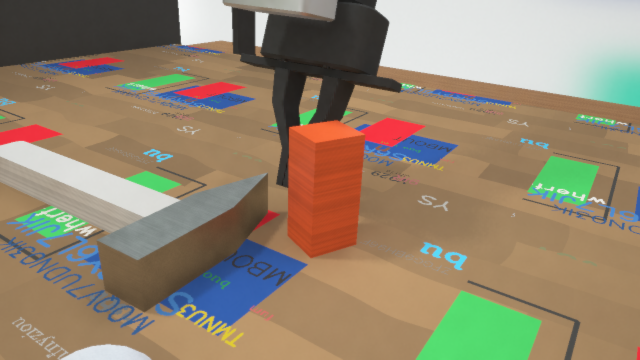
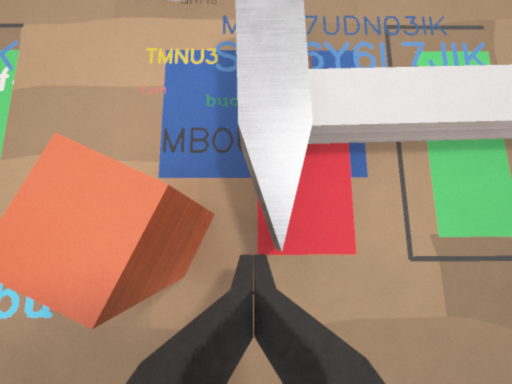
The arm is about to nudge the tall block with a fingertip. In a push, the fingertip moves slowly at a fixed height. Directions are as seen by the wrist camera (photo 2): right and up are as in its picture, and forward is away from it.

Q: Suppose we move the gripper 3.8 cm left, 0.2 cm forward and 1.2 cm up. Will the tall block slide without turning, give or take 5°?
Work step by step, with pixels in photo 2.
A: The push goes from [253, 275] to [164, 245].
In photo 2, it goes mostly left.
The center of mass is at [142, 230]. Projected to the push's height, it's at [158, 231].
The push's line passes below the center of mass.
Pushing left, below the center of mass, turns it clockwise.
Answer: No.

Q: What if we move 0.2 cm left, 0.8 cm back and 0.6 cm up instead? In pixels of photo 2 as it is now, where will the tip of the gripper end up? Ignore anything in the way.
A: [247, 265]

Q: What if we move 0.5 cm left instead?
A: [241, 275]

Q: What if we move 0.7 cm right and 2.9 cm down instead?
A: [269, 344]
